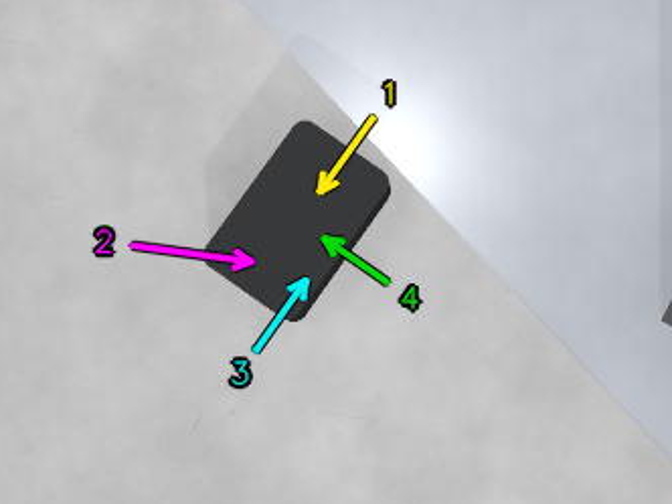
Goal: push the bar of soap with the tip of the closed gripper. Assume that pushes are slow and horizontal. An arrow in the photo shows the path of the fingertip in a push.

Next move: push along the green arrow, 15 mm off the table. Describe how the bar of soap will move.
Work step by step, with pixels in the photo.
The push goes from (386, 281) to (324, 238).
In the photo, it goes mostly left.
The center of mass is at (299, 222).
The push's line passes through the center of mass.
Pushing left, through the center of mass, slides it with almost no turn.
Answer: It slides along with almost no turn.
